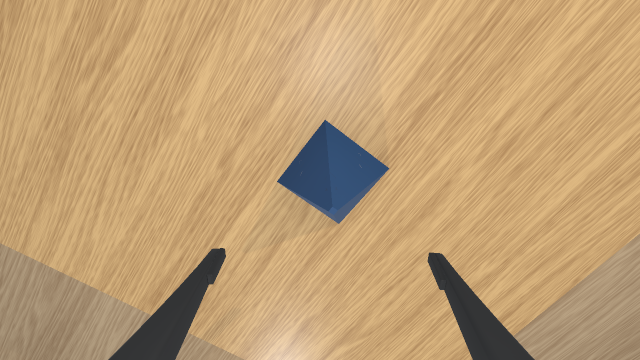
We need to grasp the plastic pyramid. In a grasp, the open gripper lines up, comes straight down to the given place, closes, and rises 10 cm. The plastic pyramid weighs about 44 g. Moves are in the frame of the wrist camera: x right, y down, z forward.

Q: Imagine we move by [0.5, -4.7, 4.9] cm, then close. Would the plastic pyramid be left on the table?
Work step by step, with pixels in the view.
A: Open fingertips: [259, 151] and [410, 154]
Their height above the table: 2.6 cm
Way in: clear.
Between the pads: nothing. They close 0.4 cm to the side of it.
Answer: Yes
